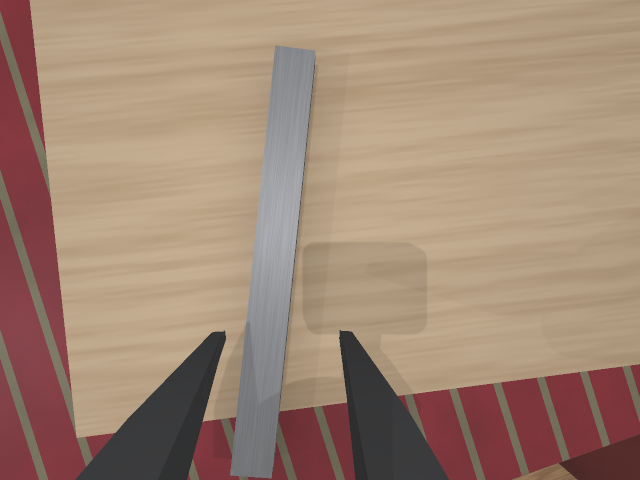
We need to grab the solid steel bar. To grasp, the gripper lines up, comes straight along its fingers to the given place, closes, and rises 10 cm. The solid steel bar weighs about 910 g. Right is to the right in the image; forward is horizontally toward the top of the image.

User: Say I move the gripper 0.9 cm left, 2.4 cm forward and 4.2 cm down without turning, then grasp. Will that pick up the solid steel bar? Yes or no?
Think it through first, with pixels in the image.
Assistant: Open fingertips: (228, 272) and (316, 272)
Their height above the table: 2.5 cm
Way in: clear.
Between the pads: nothing. They close 0.5 cm short of it.
Answer: No

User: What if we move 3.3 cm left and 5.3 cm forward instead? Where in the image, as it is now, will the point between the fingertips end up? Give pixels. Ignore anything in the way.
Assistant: (207, 214)

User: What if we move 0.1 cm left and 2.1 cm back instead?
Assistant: (281, 382)

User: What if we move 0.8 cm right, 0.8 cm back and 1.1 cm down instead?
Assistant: (300, 345)

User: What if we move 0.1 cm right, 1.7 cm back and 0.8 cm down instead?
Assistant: (285, 367)

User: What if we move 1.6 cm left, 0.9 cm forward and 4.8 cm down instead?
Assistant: (260, 296)

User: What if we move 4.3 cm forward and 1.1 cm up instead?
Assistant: (281, 236)

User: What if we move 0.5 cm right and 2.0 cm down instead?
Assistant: (295, 323)

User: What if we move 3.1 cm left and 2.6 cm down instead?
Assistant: (226, 321)
